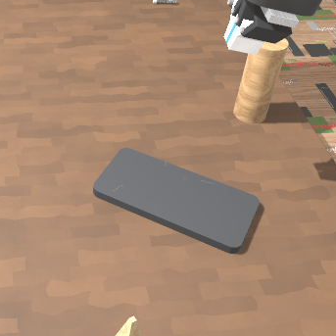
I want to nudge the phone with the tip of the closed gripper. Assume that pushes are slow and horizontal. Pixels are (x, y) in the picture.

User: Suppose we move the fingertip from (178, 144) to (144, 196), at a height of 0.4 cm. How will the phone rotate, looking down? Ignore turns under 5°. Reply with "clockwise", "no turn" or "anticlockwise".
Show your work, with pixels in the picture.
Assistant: In the picture, it goes mostly down.
The center of mass is at (174, 196).
The push's line passes left of the center of mass.
Pushing down, left of the center of mass, turns it counterclockwise.
Answer: anticlockwise
